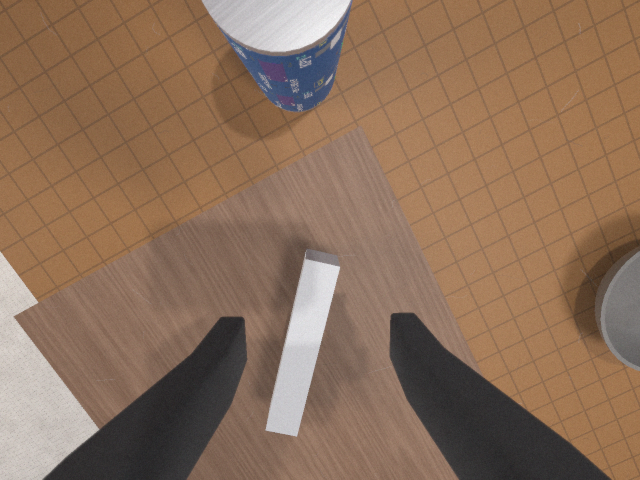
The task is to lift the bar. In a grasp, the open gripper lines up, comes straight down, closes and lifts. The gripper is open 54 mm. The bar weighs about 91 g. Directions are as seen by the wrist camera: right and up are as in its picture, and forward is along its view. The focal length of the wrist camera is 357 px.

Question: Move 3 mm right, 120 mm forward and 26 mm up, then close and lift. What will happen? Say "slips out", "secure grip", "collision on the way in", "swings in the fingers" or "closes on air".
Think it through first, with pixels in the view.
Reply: Open fingertips: (285, 256) and (361, 254)
Their height above the table: 16 mm
Way in: clear.
The fingers overlap it by 16 mm from their tips.
Width at the pads: 24 mm
Once gripped, the pads press on it about 5° from head-on.
Weight: about 91 g
Center of mass: (301, 341), 65 mm horizontally from the middle of where it's gripped
The pads can hold that.
Answer: secure grip

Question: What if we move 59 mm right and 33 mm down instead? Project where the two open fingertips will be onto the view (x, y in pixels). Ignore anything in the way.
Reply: (403, 427) and (547, 423)

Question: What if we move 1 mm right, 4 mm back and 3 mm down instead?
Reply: (247, 351) and (395, 348)

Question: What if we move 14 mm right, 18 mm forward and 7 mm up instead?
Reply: (288, 311) and (414, 308)
